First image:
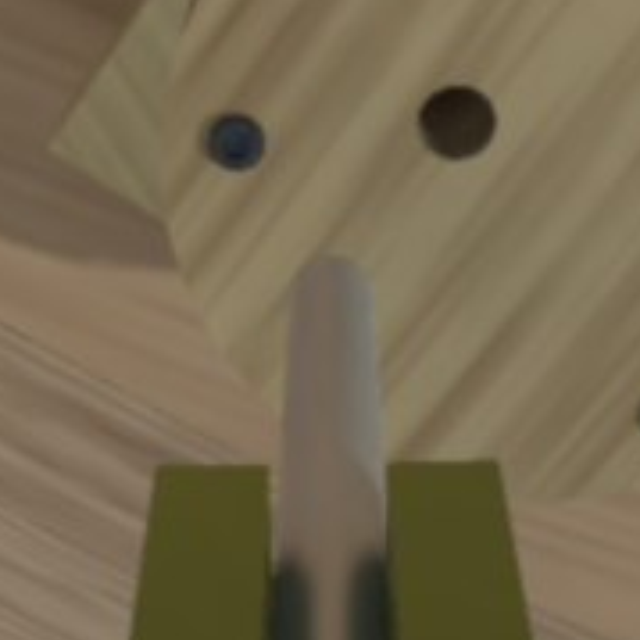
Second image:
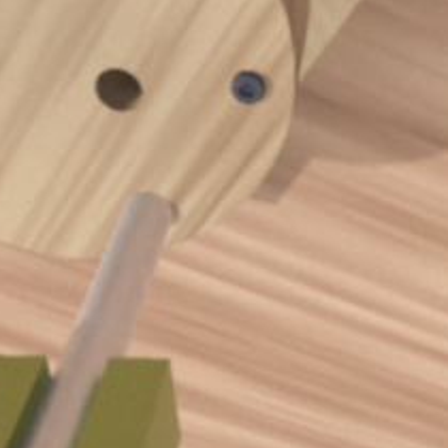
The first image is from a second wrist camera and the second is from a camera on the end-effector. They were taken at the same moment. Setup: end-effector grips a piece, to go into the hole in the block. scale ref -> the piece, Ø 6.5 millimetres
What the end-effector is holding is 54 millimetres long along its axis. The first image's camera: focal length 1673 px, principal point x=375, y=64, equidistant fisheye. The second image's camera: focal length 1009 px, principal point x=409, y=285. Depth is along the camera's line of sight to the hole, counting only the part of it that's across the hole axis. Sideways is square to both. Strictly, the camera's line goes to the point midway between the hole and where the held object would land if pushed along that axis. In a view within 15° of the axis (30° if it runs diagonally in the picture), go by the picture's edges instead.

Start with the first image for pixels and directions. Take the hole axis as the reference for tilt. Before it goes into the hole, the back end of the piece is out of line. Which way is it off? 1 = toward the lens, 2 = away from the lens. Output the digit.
2
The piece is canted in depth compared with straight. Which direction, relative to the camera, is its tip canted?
Toward the camera
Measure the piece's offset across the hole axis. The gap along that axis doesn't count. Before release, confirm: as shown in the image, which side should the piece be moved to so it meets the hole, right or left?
Right
